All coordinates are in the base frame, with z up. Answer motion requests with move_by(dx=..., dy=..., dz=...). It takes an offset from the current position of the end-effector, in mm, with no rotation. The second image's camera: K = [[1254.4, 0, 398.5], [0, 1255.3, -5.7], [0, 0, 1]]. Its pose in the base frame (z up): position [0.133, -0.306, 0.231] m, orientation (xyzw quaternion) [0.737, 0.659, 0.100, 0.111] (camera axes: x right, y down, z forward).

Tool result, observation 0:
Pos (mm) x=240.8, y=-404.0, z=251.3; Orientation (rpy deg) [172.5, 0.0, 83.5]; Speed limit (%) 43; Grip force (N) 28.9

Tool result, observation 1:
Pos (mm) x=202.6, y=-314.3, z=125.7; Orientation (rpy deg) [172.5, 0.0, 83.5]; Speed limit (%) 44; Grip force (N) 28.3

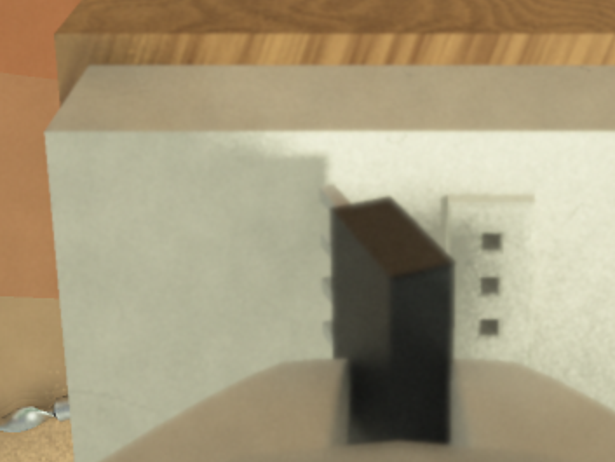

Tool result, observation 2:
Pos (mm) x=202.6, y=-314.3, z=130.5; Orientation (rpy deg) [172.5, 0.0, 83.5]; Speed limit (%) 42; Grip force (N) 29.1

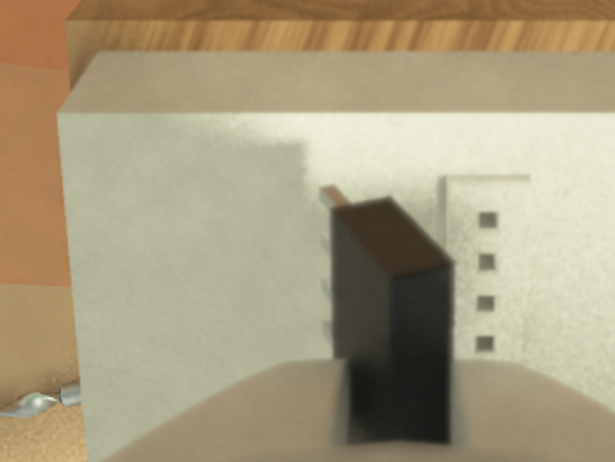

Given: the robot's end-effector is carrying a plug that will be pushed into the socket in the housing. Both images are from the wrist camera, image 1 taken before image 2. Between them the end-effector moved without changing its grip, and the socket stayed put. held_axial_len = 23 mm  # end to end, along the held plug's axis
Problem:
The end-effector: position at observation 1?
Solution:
x=202.6, y=-314.3, z=125.7
